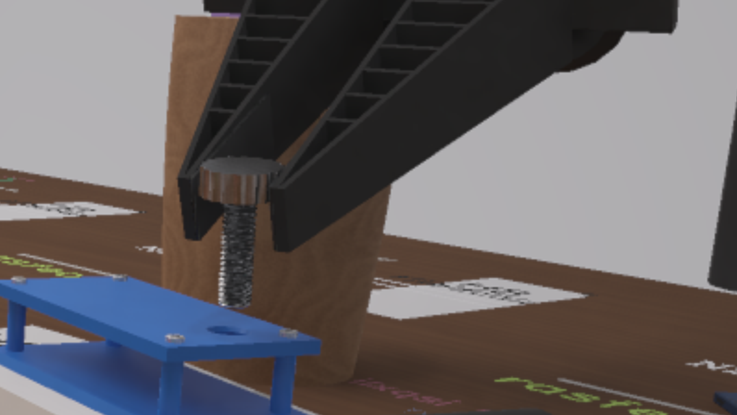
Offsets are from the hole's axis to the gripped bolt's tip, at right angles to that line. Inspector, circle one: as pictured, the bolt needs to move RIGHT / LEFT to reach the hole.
Left

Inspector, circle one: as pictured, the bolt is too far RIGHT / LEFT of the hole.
Right

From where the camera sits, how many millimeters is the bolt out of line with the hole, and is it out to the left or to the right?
0.7 mm, to the right

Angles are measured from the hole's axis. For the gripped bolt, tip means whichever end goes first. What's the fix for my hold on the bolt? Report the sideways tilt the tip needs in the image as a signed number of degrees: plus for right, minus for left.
-2.4°

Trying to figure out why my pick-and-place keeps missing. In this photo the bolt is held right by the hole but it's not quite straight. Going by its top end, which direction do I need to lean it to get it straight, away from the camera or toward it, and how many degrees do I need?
Away from the camera, 7.7°

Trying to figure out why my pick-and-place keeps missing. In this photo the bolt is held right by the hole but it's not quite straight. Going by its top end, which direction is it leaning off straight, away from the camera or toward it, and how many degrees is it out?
Toward the camera, 7.7°
